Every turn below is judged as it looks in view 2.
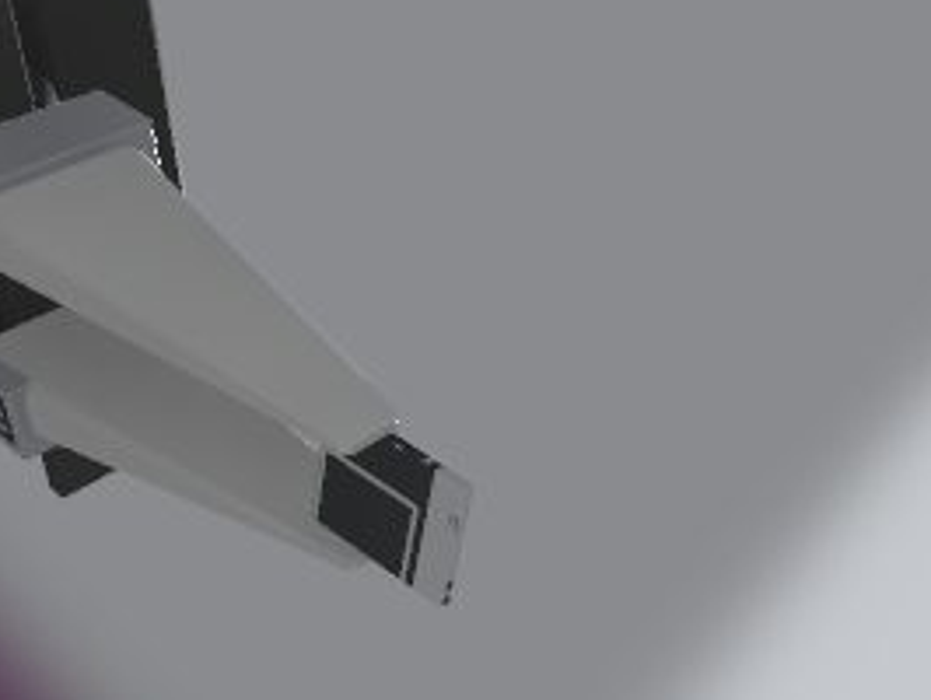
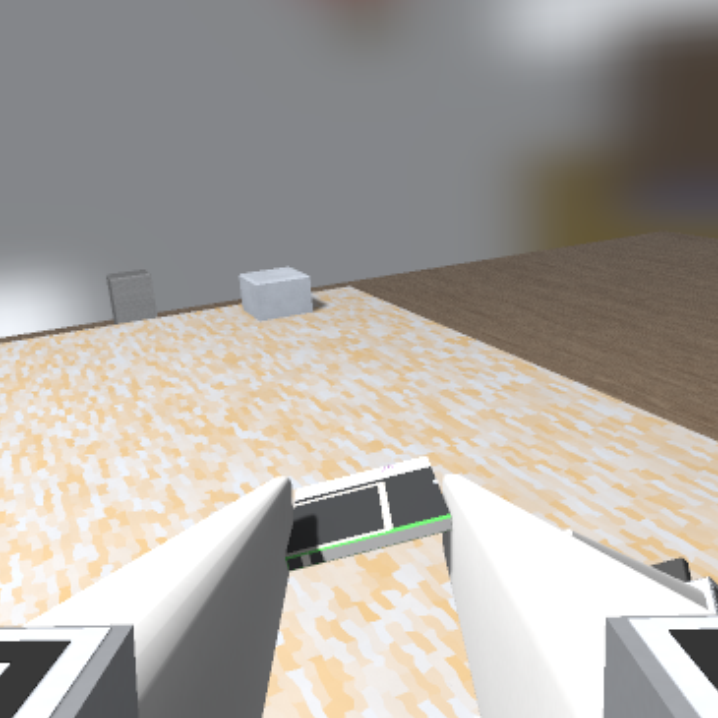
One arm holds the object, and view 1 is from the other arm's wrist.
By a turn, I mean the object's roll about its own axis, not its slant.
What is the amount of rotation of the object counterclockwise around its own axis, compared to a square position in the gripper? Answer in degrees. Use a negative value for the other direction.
13
